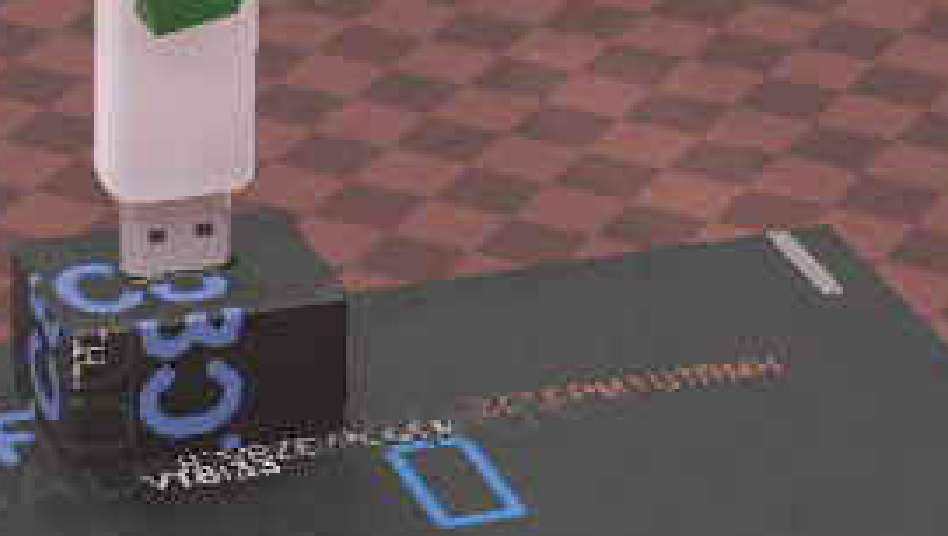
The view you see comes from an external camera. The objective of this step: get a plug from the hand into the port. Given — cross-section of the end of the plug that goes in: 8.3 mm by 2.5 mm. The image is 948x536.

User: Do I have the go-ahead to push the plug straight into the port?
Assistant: Yes. It's lined up and straight, so guide it straight in.
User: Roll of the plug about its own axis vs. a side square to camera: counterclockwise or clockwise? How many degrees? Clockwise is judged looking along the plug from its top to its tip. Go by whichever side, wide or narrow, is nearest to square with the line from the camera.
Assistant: counterclockwise, 18 deg
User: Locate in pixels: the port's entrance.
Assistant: (178, 267)
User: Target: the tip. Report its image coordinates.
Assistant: (175, 266)
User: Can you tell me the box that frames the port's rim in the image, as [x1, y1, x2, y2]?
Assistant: [119, 252, 236, 281]
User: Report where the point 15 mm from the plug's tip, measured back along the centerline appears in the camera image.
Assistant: (176, 81)
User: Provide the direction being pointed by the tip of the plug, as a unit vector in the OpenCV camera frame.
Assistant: [0.00, 0.89, 0.46]
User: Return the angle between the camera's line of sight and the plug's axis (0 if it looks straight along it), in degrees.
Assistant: 64 deg
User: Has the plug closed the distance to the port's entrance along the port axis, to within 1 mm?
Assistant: yes
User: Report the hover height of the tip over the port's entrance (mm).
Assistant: 0.2 mm
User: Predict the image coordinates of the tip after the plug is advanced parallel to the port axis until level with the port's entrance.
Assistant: (175, 268)
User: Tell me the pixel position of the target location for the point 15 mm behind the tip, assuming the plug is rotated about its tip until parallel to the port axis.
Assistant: (176, 80)
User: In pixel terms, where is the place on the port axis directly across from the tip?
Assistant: (178, 265)
